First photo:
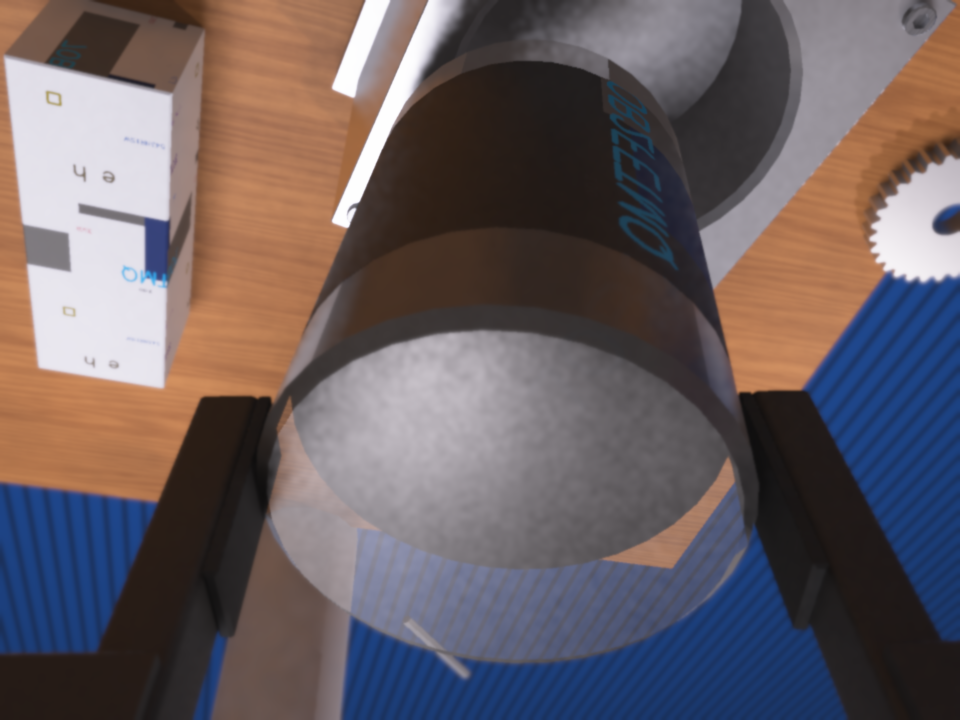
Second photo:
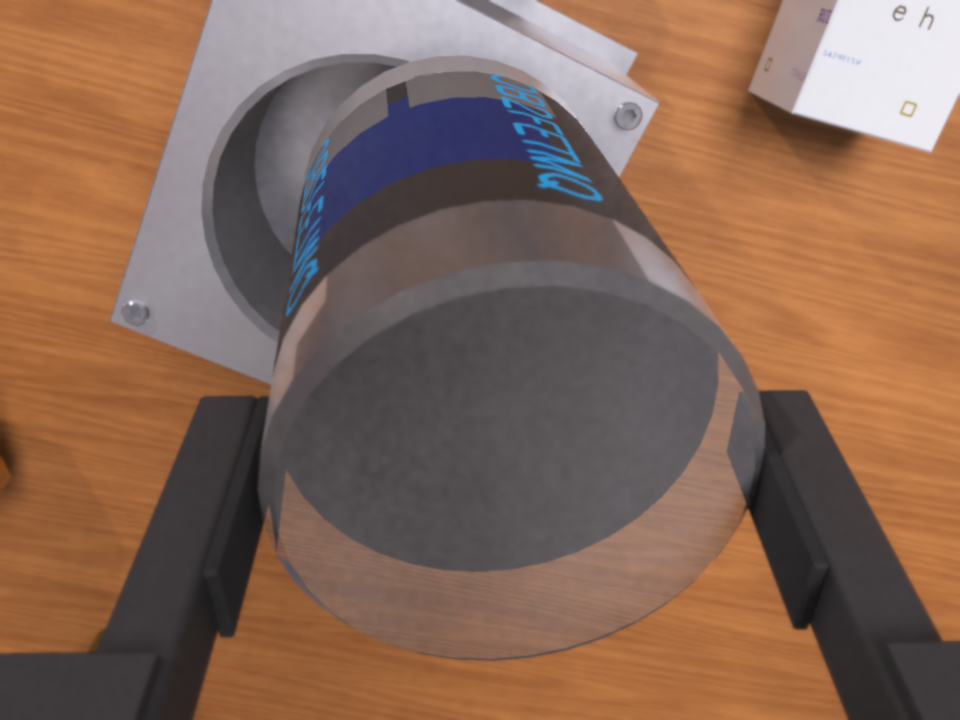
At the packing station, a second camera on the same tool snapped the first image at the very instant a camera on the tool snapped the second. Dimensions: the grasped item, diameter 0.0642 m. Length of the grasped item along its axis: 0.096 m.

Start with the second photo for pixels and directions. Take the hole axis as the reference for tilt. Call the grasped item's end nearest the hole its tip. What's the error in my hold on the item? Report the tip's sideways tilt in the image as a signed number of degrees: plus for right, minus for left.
-7°

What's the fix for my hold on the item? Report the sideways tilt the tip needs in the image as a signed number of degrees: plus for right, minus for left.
7°

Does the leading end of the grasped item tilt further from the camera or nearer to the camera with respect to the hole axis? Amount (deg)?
5° nearer

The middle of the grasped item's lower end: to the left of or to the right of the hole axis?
Right

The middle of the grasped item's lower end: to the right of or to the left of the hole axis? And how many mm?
17.9 mm right

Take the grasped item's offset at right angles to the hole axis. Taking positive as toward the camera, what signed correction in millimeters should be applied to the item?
-13.8 mm
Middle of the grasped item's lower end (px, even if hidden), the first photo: [530, 188]
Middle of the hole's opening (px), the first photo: [621, 114]
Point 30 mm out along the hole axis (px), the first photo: [641, 190]
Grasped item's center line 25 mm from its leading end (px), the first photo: [525, 246]
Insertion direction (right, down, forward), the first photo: [-0.01, -0.70, 0.72]
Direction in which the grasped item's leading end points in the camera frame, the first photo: [0.08, -0.60, 0.79]
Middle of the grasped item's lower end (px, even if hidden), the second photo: [453, 205]
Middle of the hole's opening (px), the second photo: [367, 226]
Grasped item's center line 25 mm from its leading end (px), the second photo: [464, 254]
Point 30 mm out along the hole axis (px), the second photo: [352, 268]
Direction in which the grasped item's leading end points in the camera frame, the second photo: [-0.11, -0.53, 0.84]
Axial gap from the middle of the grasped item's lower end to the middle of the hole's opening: 15.0 mm
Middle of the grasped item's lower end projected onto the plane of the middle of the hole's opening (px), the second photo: [453, 188]
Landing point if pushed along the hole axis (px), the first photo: [526, 151]

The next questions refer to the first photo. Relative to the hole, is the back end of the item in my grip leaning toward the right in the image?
No

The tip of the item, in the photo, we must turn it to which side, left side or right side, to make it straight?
left
